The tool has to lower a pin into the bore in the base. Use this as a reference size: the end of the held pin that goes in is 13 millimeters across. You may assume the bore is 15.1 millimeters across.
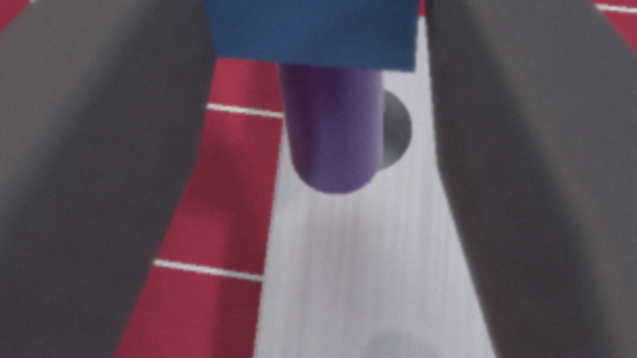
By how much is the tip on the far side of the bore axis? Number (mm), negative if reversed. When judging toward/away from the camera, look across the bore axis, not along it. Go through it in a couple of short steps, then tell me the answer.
Tip at (336, 156), bore at (364, 127)
Gap along the axis ≈ 15.9 mm
Pushed straight in, it lands at (339, 196)
Its miss has a component of 68.2 px toward the camera
Scale that way ≈ 6.07 px/mm
Offset = 68.2 / 6.07 = 11.2 mm
So: -11.2
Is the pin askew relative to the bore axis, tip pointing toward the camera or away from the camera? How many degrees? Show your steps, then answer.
If it were straight, the pin would be seen about 23° from end-on
It's seen about 23° from end-on
Its tail end leans 23 - 23 = 0°
So: 0°
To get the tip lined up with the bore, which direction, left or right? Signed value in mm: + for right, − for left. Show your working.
Tip at (336, 156), bore at (364, 127)
Gap along the axis ≈ 15.9 mm
Pushed straight in, it lands at (339, 196)
Its miss has a component of 27.8 px left
Scale that way ≈ 6.47 px/mm
Offset = 27.8 / 6.47 = 4.3 mm
So: 4.3
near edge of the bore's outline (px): (366, 172)
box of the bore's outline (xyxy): [316, 84, 412, 172]
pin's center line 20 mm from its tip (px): (332, 95)
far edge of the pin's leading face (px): (335, 126)
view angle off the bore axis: 24°
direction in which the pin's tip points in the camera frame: [0.10, 0.54, 0.84]
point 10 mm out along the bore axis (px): (363, 100)
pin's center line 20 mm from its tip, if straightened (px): (332, 95)
